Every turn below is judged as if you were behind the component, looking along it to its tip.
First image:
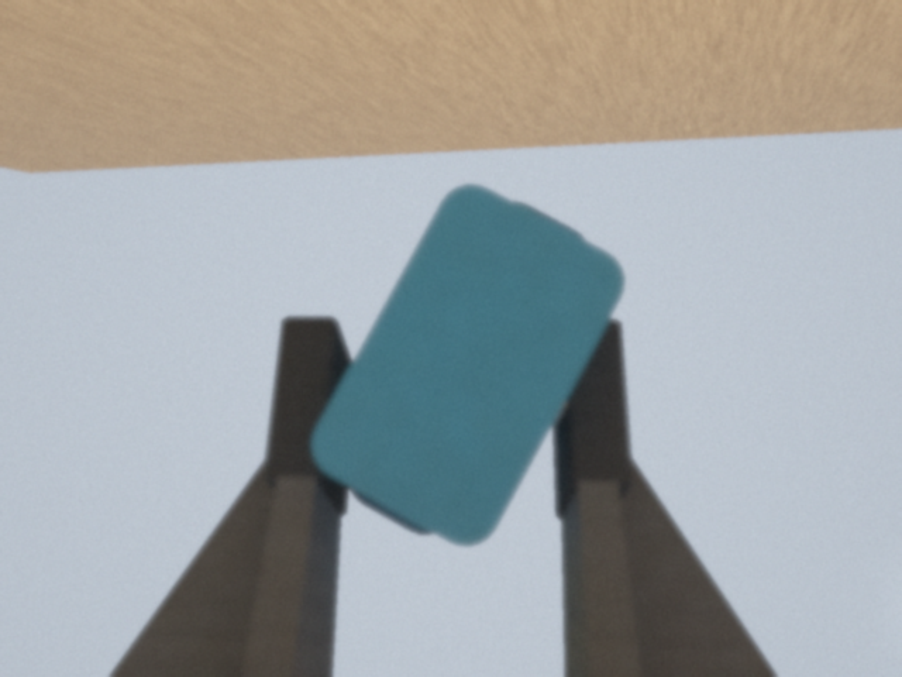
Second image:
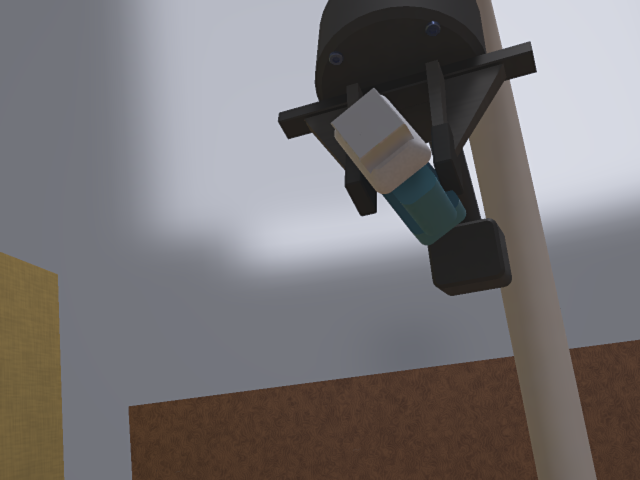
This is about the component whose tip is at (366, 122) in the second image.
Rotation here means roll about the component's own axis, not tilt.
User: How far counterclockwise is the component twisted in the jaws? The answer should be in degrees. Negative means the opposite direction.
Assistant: -28.1
